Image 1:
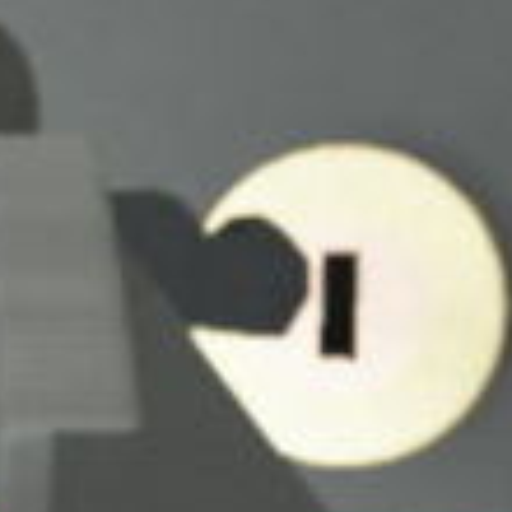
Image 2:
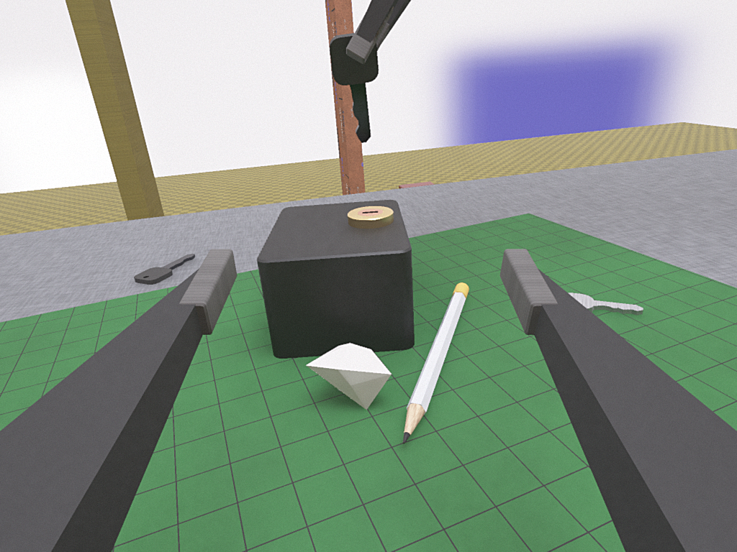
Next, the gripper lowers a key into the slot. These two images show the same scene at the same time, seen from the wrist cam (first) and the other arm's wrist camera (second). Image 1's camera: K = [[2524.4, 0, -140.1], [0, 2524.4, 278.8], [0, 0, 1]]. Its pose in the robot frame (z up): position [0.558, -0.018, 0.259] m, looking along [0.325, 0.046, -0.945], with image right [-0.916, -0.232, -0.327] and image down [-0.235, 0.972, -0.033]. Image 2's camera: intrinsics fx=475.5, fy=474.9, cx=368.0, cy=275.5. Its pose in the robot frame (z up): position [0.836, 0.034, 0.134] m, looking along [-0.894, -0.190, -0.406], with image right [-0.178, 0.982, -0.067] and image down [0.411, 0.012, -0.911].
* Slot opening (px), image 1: [338, 305]
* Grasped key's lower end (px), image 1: [294, 279]
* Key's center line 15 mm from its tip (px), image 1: [168, 257]
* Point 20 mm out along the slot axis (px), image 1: [297, 298]
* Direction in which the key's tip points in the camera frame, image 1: [0.63, 0.09, 0.77]
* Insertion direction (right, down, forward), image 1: [0.33, 0.03, 0.94]
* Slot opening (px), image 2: [370, 212]
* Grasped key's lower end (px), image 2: [363, 141]
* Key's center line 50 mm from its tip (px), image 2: [352, 40]
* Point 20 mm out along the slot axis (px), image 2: [367, 176]
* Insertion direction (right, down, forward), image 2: [0.07, 0.91, 0.41]
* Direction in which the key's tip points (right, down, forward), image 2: [0.10, 0.71, 0.70]
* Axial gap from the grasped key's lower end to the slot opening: 38 mm
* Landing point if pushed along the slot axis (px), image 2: [368, 211]
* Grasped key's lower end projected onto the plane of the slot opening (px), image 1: [373, 295]
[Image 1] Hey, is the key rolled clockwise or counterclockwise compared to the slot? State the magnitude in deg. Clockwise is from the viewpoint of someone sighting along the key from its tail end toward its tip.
Counterclockwise, 2°
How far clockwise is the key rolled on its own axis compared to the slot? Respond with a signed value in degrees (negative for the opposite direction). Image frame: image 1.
-2
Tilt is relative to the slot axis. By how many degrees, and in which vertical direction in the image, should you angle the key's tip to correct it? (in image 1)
3° up
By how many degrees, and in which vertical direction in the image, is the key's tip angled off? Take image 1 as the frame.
3° down
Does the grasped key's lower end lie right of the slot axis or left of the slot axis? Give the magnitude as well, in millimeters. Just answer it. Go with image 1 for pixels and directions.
Right, 3 mm
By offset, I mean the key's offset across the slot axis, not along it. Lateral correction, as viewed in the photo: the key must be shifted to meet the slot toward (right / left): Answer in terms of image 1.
Left
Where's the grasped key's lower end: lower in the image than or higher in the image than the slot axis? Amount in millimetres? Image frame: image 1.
Higher, 1 mm
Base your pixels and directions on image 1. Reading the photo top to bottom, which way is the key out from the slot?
Toward the top
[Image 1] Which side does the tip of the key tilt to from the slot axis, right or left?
Right
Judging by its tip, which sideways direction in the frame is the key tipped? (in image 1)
Right
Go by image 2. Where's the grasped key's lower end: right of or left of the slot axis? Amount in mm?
Left, 1 mm
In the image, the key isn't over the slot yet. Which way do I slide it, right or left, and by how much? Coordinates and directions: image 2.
Right, 1 mm
